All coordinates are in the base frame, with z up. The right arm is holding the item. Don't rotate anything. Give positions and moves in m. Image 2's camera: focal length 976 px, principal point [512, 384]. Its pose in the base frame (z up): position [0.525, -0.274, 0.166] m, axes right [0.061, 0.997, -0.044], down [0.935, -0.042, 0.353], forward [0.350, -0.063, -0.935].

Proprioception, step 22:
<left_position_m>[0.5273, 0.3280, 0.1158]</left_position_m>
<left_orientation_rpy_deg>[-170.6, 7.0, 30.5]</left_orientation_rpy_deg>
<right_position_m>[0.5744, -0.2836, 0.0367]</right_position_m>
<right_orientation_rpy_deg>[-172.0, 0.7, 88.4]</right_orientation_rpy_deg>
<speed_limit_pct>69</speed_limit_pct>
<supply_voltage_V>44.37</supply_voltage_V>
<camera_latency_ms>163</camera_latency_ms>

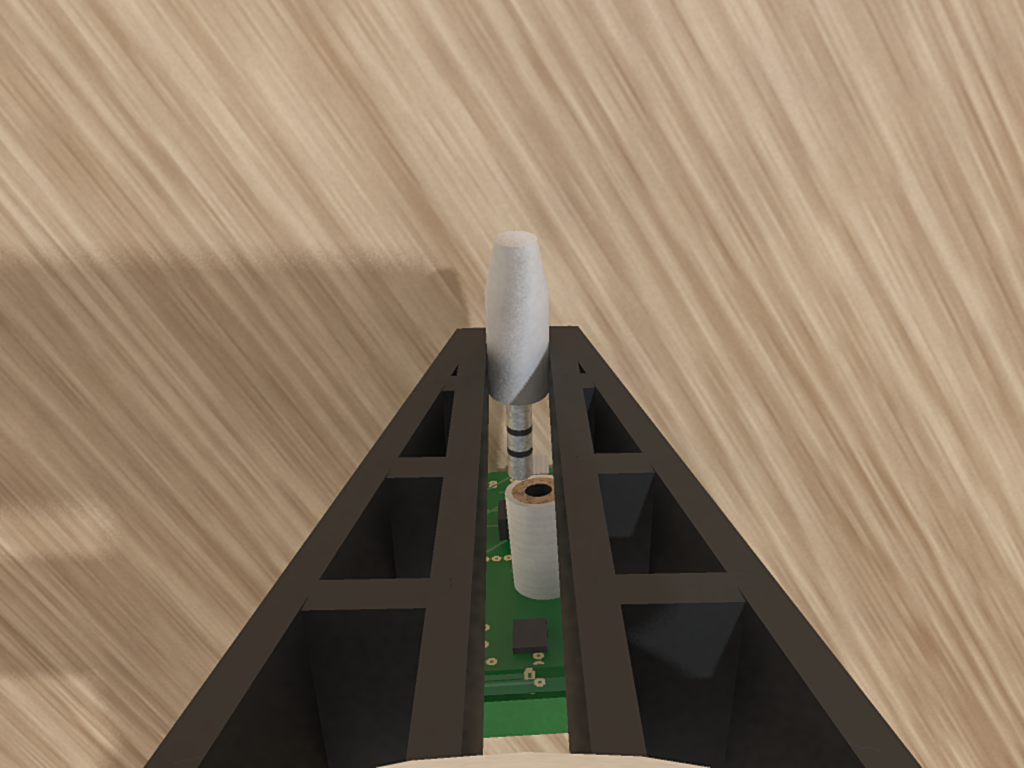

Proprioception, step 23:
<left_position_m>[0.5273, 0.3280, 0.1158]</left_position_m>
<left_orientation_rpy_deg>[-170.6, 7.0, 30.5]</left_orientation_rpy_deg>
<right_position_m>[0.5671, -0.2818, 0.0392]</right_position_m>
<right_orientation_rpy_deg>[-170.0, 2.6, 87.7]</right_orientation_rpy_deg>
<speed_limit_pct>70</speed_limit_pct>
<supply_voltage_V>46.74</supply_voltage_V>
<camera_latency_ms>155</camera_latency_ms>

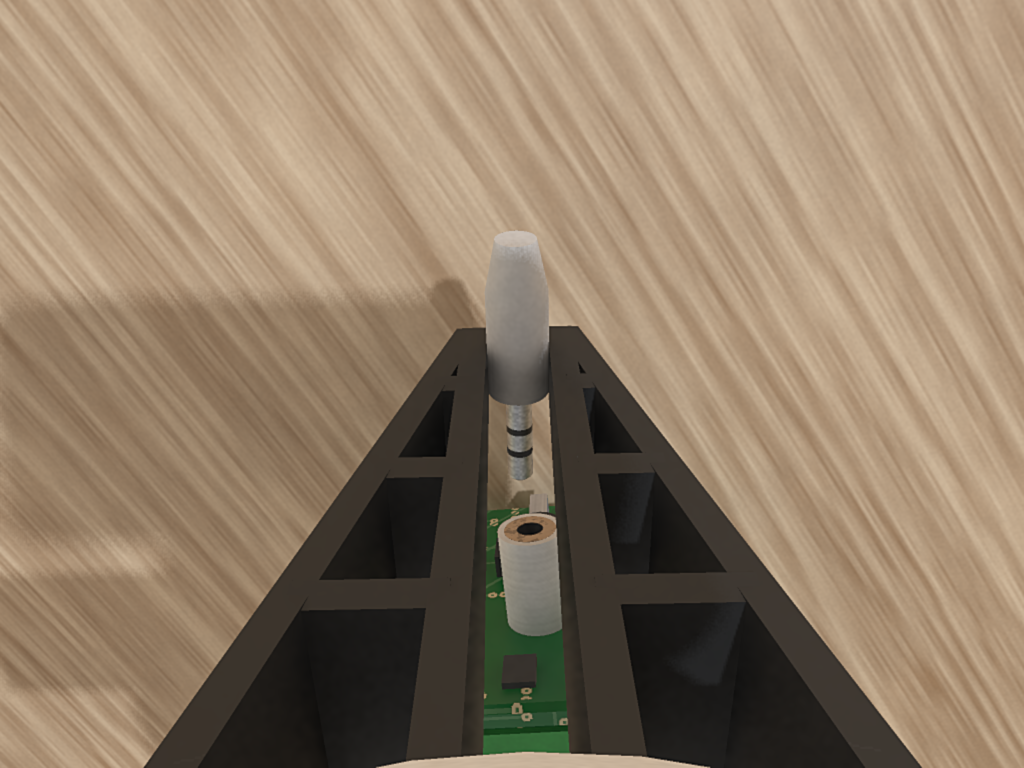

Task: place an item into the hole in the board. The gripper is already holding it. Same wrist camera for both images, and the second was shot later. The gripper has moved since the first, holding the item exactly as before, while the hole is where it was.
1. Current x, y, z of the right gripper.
[0.5671, -0.2818, 0.0392]
